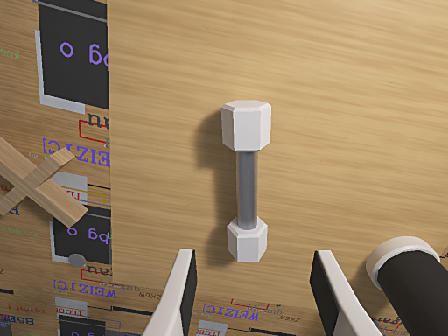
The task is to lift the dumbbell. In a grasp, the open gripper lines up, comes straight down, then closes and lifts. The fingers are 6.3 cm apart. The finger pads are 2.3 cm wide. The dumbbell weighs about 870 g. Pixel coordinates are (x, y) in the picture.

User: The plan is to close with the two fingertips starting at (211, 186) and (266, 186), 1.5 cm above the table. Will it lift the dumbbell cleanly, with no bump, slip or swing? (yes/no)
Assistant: yes
